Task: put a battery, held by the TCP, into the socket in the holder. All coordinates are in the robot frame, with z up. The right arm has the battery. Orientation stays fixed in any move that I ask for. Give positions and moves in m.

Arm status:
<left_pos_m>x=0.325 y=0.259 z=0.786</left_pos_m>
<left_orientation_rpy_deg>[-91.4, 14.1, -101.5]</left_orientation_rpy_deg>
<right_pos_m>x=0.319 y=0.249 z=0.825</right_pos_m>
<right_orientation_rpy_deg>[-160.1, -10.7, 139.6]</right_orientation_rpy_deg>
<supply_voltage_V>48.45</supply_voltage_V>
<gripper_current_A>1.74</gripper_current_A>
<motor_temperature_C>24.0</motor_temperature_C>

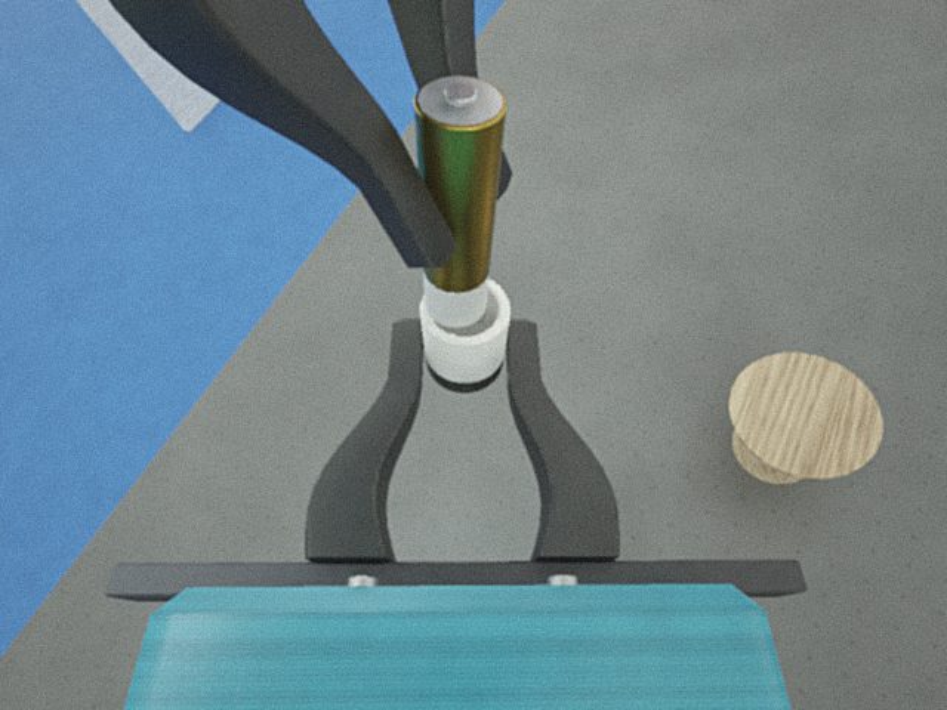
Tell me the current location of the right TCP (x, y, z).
x=0.319 y=0.249 z=0.825
